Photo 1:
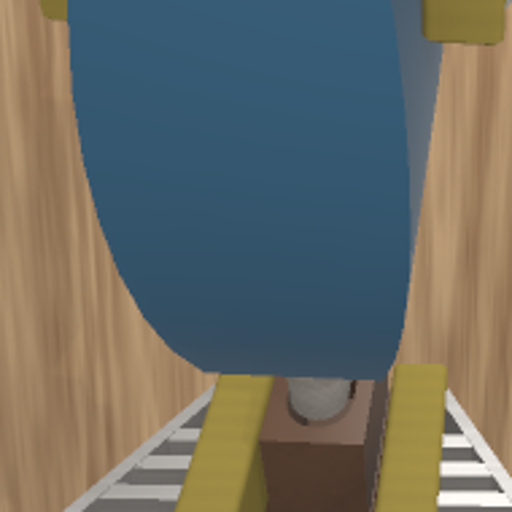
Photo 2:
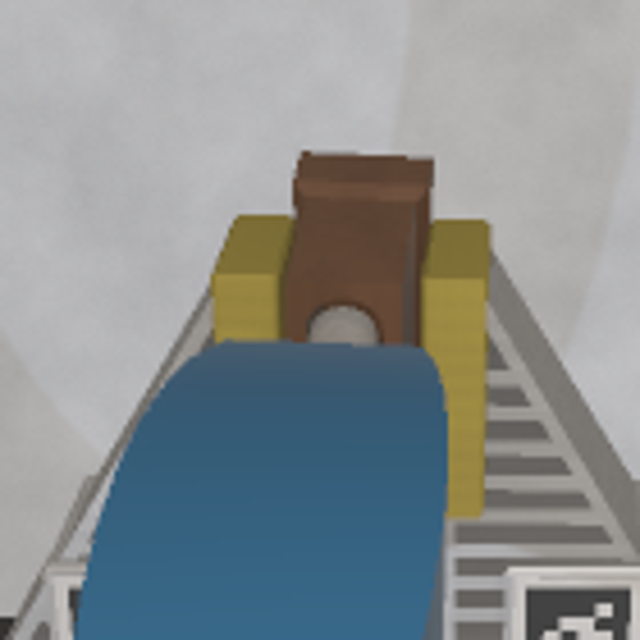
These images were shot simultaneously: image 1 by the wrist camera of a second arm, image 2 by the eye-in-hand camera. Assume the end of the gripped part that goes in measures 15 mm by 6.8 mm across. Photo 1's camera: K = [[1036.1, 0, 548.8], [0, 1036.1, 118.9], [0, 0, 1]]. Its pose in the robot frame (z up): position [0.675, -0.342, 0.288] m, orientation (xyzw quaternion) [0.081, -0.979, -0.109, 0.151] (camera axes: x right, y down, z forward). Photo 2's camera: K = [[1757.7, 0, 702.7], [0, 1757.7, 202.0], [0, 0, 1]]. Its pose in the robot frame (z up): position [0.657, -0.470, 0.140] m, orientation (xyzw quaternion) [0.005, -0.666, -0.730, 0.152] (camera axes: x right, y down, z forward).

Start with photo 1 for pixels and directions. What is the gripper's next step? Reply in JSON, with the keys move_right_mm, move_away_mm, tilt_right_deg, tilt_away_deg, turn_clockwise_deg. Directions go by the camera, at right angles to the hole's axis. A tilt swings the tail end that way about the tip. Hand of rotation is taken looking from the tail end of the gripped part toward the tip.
{"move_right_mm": 0.0, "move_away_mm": 0.0, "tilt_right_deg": 0, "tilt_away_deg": 0, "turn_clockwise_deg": 0}
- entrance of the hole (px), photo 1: (326, 371)
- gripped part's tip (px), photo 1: (326, 370)
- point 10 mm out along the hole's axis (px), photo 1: (321, 316)
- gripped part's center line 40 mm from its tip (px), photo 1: (300, 109)
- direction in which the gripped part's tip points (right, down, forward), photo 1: [-0.07, 0.79, 0.61]
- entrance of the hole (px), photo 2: (345, 363)
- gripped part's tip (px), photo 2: (344, 364)
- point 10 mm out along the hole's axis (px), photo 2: (334, 421)
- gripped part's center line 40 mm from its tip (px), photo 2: (292, 635)
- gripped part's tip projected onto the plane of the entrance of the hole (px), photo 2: (344, 363)
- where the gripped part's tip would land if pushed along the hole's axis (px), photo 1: (326, 371)
